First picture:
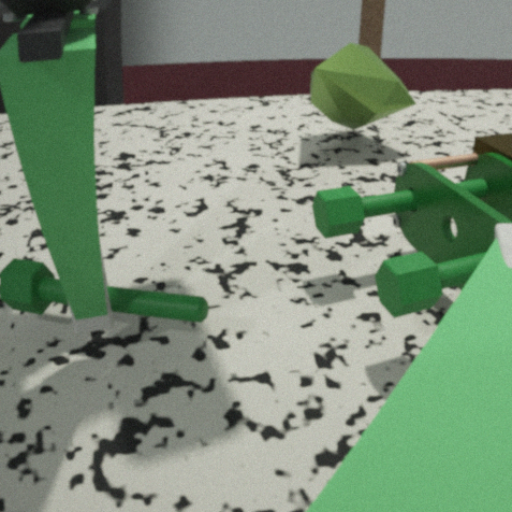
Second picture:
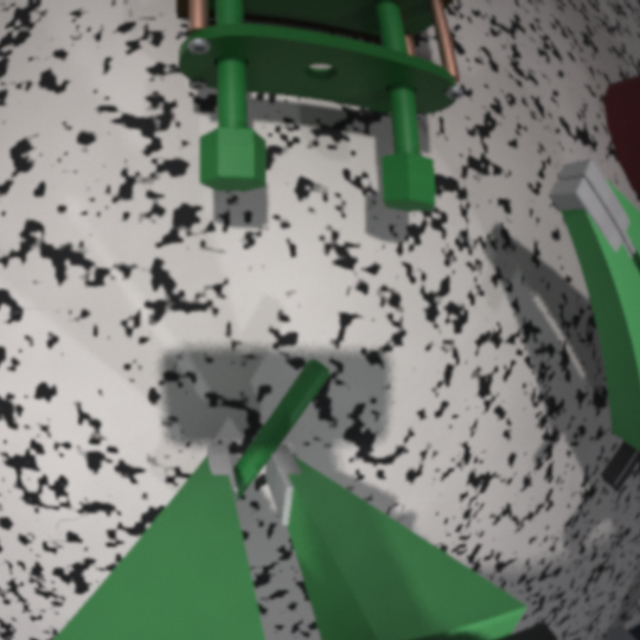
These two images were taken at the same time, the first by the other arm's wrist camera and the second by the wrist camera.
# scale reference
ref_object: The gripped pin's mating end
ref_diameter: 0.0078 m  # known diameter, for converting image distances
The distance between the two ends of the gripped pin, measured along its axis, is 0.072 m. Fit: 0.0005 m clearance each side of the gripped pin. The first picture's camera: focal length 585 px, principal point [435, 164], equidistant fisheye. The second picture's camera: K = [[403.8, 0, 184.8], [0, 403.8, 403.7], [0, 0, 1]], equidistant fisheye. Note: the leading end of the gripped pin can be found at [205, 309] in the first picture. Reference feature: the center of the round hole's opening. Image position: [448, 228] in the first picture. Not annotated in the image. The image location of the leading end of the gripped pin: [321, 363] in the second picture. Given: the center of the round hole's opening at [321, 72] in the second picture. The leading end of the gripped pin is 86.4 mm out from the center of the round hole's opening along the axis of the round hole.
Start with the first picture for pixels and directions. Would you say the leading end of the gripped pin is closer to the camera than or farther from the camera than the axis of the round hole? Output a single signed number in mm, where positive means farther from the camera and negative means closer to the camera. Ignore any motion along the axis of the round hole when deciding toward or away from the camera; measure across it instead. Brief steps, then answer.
The first picture: leading end at [205, 309], round hole at [448, 228]
The second picture: leading end at [321, 363], round hole at [321, 72]
Let g be the gap along the axis, d the offset away from the first picture's camera, and s the offset downward in the first picture
s ≈ 10.1 mm
In the first picture it looks 74.4 mm out along the axis: 0.85 g + 0.53 d - 0.02 s = 74.4
In the second picture it looks 0.0 mm across the axis (right is positive): -0.97 d + 0.26 s = 0.0
Solving: g = 86.1 mm, d = 2.7 mm
Answer: 2.7

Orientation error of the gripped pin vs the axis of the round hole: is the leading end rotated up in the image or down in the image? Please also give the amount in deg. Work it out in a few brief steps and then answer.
Leading end at [205, 309]
50 mm back along its center line: [64, 292]
If it were straight, that would be at [42, 337]
The difference has a component of 42.2 px up in the image
At about 3.37 px/mm, that's 42.2 / 3.37 = 12.5 mm
Its back end leans asin(12.5 / 50) = 14° that way, so its leading end points down in the image
Answer: down, 14 degrees

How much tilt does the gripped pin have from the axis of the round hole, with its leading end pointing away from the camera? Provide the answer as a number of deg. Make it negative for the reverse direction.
-27
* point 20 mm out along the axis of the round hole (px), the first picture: [398, 238]
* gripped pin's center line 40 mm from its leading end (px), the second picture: [248, 467]
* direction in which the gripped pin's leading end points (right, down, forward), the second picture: [0.51, -0.81, -0.30]
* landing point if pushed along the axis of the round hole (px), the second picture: [322, 88]
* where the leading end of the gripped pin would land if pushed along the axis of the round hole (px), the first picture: [450, 257]

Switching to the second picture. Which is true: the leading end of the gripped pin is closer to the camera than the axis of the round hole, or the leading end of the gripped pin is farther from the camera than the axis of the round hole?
farther
